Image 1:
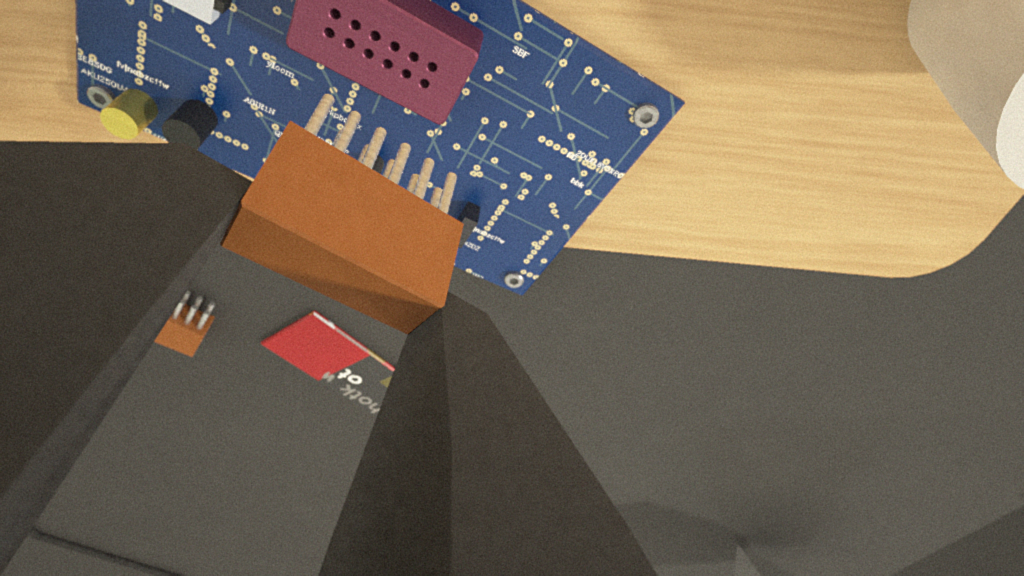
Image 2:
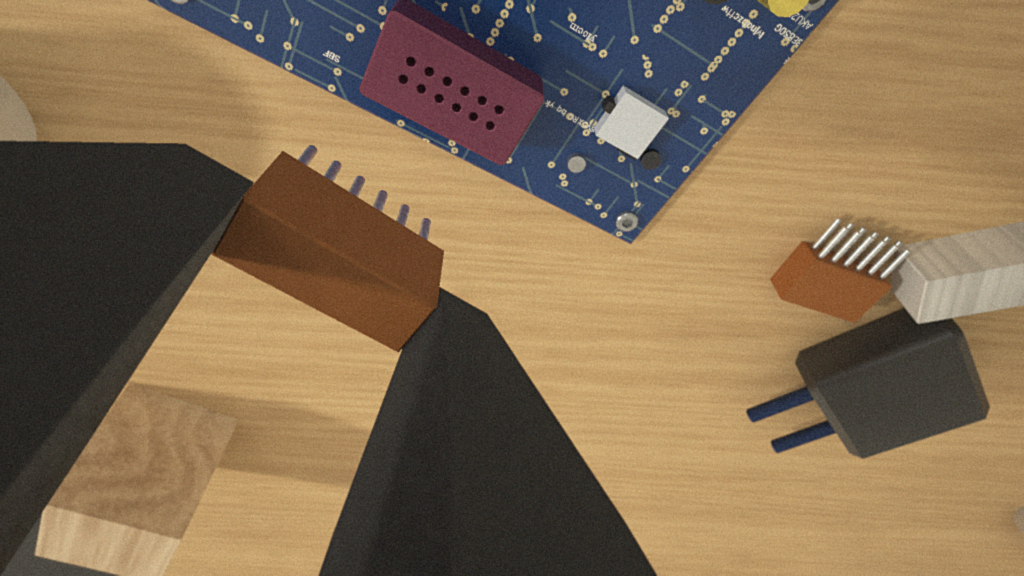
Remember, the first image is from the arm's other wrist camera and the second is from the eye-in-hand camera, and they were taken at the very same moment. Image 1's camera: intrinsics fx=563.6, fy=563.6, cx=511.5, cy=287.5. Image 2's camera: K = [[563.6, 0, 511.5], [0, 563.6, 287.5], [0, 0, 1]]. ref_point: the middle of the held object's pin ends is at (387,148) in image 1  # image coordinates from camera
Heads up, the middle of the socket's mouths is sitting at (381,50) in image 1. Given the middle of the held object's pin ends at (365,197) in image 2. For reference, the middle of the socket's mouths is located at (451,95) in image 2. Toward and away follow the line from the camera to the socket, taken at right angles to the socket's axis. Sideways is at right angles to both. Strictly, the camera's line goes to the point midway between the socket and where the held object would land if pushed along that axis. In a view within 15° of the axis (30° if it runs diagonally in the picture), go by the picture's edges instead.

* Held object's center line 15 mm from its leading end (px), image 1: (353,232)
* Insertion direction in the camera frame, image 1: [0.06, -0.71, 0.70]
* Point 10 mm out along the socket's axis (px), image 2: (445,117)
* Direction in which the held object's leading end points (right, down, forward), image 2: [-0.04, -0.55, 0.83]
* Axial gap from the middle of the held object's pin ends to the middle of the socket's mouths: 33.3 mm
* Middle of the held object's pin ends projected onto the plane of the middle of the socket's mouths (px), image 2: (404,103)
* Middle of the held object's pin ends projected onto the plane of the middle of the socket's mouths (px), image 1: (430,42)
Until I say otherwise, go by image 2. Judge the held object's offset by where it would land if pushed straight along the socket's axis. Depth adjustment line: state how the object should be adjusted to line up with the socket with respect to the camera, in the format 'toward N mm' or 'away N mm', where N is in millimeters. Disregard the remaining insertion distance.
toward 4.9 mm
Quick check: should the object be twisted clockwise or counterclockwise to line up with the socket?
counterclockwise
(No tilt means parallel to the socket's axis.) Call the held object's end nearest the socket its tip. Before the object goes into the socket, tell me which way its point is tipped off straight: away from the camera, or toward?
Away
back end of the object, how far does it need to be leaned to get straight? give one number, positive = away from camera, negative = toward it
+7°
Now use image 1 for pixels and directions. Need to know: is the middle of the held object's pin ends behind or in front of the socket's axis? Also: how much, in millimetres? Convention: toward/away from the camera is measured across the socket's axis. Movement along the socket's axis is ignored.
In front, 5.9 mm
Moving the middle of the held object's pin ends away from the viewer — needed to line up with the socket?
Yes
